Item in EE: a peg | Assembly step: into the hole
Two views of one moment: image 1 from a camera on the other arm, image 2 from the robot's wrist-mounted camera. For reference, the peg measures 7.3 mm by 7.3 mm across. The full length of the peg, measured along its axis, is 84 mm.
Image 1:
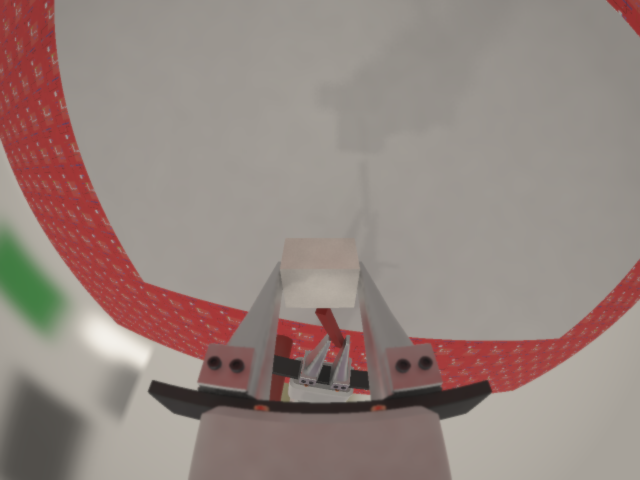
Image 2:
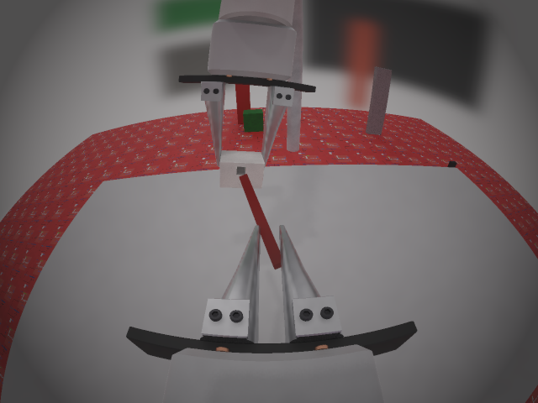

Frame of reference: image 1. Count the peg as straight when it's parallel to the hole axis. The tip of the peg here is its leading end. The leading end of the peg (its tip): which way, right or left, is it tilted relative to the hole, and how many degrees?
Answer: Left, 12°

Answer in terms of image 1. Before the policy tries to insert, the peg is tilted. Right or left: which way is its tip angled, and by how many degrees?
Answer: Left, 12 degrees

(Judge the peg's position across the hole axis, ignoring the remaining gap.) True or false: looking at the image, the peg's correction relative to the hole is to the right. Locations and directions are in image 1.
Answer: False

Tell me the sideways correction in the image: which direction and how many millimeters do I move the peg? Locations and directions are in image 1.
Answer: Left, 2.1 mm

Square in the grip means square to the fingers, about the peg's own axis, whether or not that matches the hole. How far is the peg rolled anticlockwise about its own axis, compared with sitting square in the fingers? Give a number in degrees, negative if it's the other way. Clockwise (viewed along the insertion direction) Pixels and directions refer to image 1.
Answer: 10

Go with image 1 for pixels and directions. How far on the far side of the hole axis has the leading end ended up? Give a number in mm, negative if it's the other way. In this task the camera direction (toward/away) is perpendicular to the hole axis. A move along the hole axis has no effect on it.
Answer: 0.9

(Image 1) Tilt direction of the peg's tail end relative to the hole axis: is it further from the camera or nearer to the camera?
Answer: further

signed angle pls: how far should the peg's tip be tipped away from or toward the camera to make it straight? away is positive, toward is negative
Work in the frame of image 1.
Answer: +13°

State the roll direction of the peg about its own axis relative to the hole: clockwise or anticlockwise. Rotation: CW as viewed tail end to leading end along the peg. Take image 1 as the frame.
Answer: anticlockwise
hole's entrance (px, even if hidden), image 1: [318, 297]
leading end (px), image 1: [322, 309]
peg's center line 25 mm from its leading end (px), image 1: [329, 322]
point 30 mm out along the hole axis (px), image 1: [318, 324]
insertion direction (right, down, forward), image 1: [0.00, -0.80, -0.61]
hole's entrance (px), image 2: [241, 171]
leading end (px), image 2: [244, 178]
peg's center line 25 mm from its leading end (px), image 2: [252, 198]
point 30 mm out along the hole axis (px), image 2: [242, 186]
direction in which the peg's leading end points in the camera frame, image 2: [-0.33, -0.69, 0.64]
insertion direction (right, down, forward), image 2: [-0.15, -0.54, 0.83]
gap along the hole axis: 12.8 mm
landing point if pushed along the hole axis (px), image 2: [243, 171]
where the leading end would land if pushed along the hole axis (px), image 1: [322, 296]
